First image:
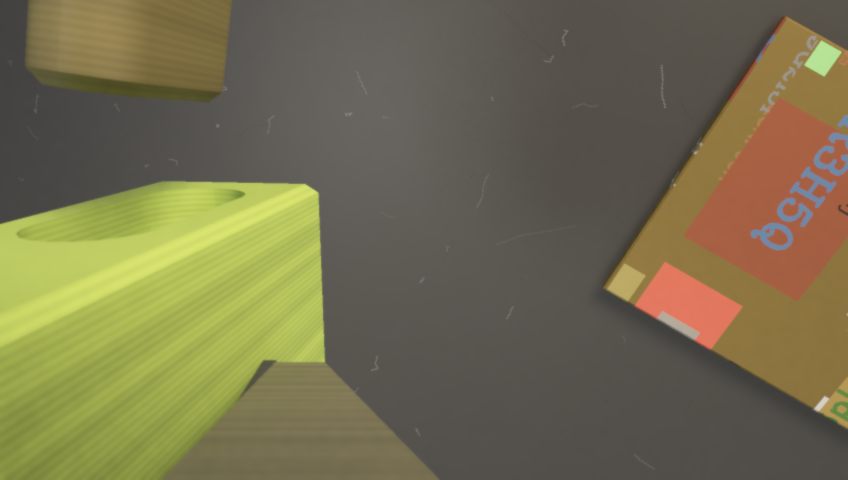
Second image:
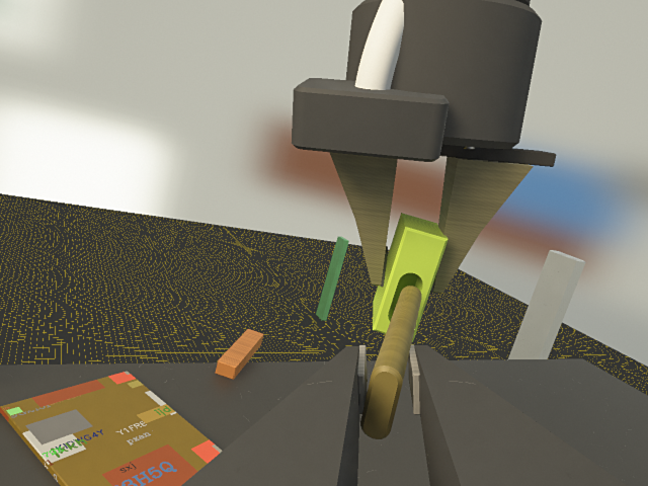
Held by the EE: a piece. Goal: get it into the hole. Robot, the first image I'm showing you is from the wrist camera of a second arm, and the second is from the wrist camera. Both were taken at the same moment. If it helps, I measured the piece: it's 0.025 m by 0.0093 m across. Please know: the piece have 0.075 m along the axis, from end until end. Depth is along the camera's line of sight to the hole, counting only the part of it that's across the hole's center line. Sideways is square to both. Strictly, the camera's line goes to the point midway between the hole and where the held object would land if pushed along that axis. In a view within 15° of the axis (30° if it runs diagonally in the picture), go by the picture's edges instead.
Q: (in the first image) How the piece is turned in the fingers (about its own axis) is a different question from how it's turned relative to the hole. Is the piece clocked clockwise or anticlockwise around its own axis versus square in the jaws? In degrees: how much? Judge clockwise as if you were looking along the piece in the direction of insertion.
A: 14 degrees clockwise

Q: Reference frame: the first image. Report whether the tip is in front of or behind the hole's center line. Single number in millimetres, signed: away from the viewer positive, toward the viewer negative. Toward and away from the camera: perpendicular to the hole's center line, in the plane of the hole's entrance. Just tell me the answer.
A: 1.6

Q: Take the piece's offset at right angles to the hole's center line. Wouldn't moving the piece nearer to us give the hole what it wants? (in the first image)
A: Yes

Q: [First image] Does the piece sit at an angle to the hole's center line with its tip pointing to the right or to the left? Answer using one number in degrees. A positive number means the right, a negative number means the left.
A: -9

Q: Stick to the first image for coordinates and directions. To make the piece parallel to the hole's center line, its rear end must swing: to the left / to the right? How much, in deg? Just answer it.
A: 9 degrees left

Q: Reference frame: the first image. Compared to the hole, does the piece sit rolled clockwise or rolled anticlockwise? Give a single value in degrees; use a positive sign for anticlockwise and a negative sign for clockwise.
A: 5

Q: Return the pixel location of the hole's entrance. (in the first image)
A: (147, 209)

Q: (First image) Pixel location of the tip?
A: (137, 94)

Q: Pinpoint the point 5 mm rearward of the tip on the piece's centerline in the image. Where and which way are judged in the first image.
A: (141, 38)

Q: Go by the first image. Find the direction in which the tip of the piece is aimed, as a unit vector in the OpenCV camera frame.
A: [-0.15, 0.97, 0.17]

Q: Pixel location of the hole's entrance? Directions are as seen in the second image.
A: (405, 300)

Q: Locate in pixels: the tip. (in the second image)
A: (407, 311)

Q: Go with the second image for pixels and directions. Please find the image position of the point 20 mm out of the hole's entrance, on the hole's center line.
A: (407, 315)

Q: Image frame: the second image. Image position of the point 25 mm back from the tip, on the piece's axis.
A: (400, 334)

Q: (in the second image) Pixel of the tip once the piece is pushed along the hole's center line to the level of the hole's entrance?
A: (406, 303)

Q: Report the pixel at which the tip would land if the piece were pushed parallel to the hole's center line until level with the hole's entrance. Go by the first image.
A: (147, 207)

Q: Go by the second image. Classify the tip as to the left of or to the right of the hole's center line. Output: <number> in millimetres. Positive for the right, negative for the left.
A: 0.1
